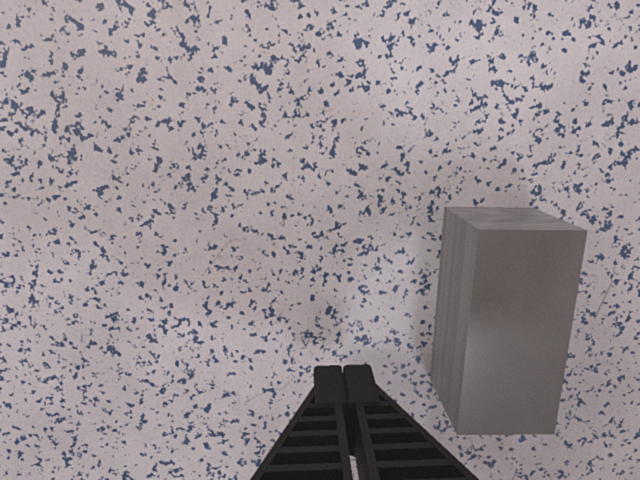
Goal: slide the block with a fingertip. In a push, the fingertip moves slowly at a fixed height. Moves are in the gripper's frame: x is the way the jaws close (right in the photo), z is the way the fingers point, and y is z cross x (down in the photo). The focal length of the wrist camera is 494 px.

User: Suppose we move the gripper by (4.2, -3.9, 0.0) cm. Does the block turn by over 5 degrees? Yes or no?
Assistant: Yes

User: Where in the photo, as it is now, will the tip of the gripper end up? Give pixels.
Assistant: (509, 248)

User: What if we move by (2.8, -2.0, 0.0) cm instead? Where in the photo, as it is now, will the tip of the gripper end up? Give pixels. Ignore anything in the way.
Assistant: (450, 317)

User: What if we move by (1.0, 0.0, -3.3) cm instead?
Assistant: (402, 475)
